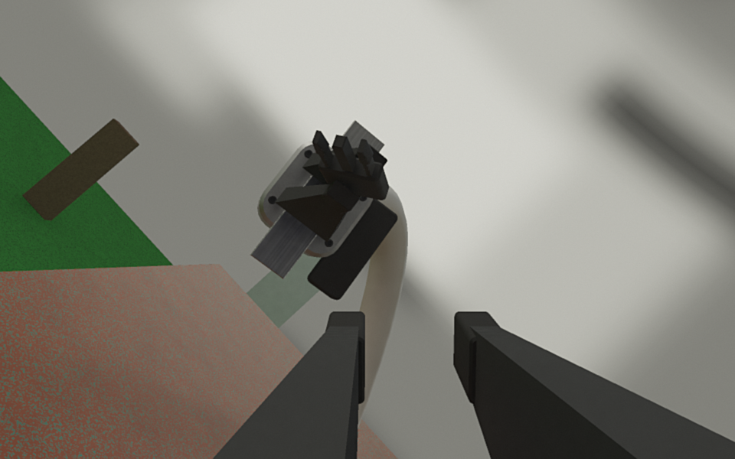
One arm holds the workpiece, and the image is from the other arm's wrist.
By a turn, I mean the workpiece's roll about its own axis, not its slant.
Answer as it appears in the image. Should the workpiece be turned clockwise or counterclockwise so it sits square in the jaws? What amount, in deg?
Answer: 19° clockwise
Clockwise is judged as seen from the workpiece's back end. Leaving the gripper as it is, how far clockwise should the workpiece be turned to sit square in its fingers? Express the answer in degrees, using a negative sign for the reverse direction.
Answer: -19
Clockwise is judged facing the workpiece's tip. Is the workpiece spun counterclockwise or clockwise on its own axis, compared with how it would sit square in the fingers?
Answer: Counterclockwise
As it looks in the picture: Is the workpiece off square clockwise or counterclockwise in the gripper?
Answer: Counterclockwise
